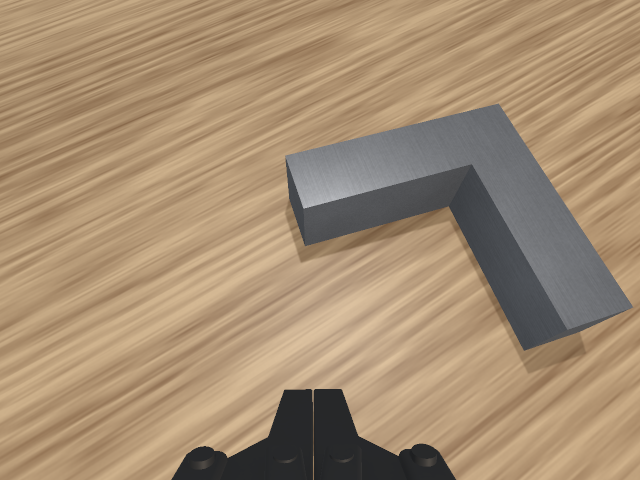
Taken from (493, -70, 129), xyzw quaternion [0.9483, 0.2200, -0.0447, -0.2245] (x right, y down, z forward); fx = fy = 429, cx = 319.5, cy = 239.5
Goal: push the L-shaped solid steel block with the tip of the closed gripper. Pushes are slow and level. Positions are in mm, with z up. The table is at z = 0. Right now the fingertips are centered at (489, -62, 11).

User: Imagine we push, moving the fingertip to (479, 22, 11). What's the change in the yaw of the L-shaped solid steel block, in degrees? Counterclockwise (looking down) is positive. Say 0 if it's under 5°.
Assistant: -31
